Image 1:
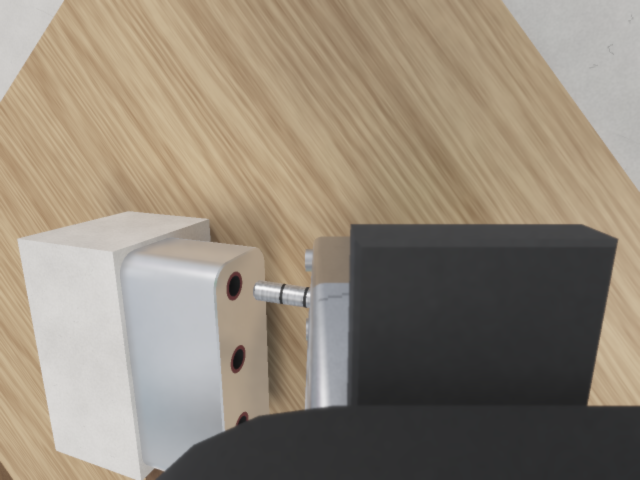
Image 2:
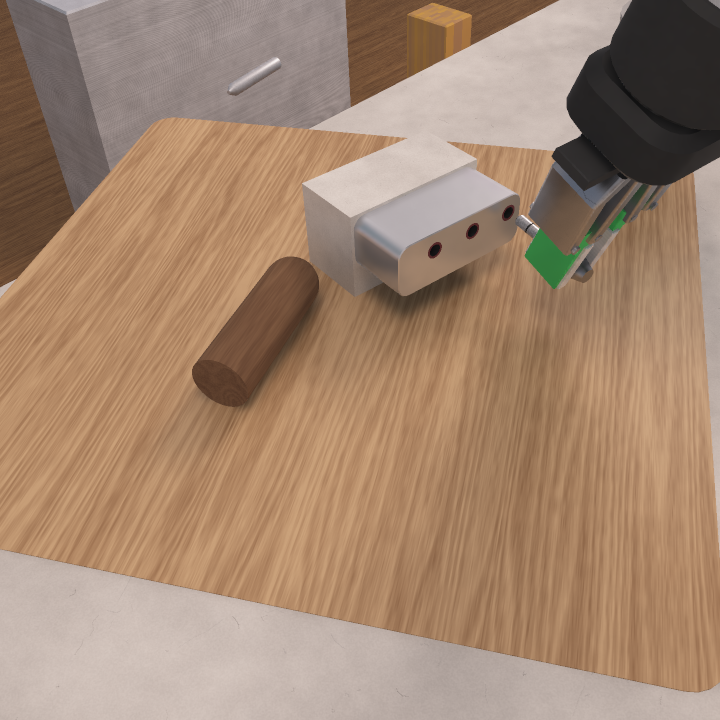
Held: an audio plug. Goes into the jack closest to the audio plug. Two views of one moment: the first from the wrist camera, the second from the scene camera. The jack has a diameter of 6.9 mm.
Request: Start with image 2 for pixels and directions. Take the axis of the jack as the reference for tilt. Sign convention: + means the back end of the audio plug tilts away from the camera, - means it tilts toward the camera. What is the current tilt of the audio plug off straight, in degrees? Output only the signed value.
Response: +3
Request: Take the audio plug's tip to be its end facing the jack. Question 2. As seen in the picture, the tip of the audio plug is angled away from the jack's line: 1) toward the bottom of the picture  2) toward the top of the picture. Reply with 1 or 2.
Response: 2
